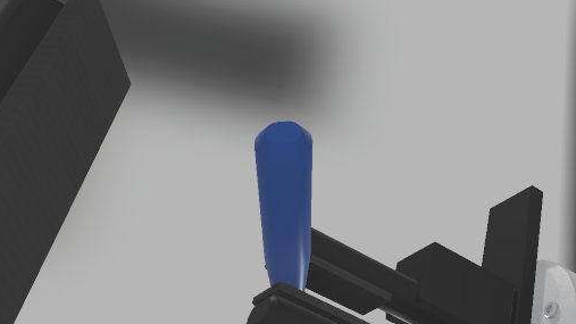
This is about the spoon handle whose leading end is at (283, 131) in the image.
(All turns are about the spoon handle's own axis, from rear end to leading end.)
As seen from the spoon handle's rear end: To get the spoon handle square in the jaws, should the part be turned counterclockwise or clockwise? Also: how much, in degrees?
19.4° counterclockwise
